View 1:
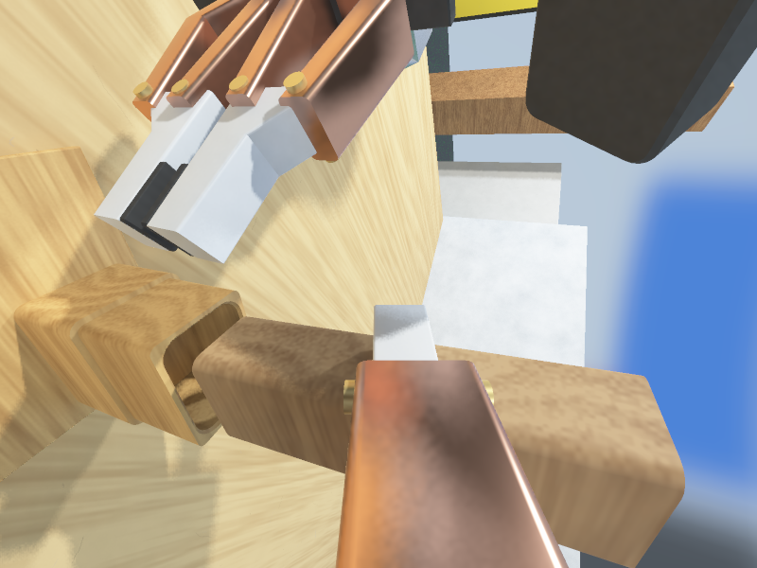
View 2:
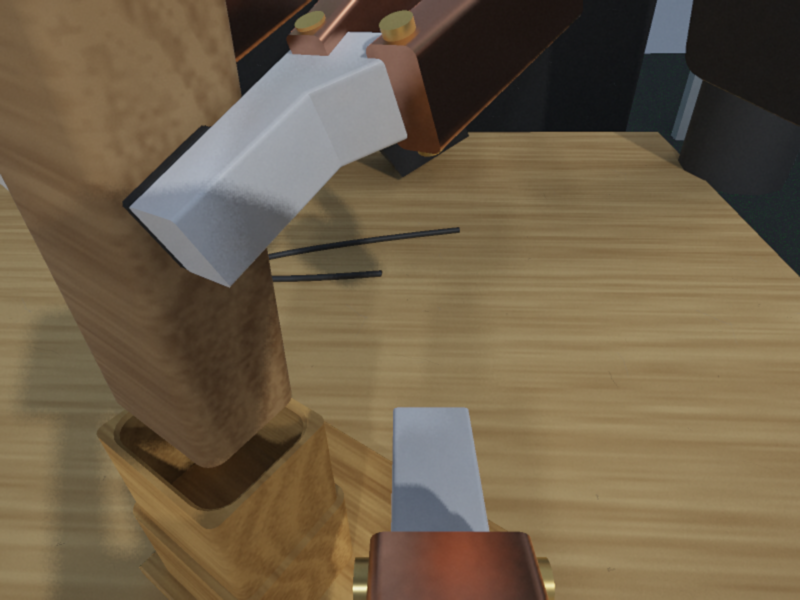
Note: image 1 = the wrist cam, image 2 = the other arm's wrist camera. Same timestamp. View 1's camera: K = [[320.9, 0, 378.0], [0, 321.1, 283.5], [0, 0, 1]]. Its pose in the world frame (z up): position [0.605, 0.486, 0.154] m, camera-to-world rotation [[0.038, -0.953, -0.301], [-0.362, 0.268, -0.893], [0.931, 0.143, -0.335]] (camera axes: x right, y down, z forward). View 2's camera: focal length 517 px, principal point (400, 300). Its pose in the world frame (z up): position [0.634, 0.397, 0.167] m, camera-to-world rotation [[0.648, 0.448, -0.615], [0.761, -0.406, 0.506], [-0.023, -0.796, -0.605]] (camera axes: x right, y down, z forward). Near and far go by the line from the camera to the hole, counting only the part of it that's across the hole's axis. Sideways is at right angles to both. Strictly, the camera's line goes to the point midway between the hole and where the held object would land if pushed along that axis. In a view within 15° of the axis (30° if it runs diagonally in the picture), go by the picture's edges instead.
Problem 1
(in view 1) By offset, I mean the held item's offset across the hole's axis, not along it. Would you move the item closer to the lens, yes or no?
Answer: No

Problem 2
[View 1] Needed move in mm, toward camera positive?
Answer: -0.7 mm

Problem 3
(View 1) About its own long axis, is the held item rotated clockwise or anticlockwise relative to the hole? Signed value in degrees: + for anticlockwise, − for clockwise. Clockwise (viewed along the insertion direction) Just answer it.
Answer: +1

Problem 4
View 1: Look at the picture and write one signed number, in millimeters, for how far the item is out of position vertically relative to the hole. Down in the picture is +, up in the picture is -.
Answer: +0.8 mm

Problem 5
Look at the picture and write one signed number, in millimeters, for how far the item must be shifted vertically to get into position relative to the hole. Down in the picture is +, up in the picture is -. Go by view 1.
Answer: -0.8 mm

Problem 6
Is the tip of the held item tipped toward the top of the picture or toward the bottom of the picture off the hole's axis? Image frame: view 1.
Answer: Down

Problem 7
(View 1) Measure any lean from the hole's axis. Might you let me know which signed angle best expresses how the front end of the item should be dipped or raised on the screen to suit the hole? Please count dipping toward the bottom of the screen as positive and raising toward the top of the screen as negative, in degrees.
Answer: -3°

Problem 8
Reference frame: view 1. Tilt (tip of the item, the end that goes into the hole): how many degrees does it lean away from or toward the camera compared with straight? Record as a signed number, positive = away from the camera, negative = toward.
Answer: 3°
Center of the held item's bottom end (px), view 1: (240, 375)
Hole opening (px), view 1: (219, 366)
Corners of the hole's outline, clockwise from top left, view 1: (158, 353), (234, 297), (260, 376), (204, 438)
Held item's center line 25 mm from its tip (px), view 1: (302, 390)
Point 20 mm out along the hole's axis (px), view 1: (266, 380)
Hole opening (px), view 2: (210, 425)
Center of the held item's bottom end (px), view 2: (204, 394)
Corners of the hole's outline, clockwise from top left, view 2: (107, 430), (209, 358), (313, 421), (212, 518)
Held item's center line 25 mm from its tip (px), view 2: (176, 313)
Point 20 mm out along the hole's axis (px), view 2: (188, 366)
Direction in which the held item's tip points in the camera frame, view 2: [-0.02, 0.77, 0.64]
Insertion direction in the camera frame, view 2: [0.02, 0.80, 0.60]
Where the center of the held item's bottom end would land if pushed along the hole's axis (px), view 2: (214, 423)
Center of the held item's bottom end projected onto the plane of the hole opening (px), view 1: (217, 368)

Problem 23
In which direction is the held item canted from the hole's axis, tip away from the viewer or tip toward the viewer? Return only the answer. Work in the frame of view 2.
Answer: Away

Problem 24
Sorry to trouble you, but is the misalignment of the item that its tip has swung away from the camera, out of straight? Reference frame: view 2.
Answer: Yes

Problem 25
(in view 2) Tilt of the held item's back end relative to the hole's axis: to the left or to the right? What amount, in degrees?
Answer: 1 degree right
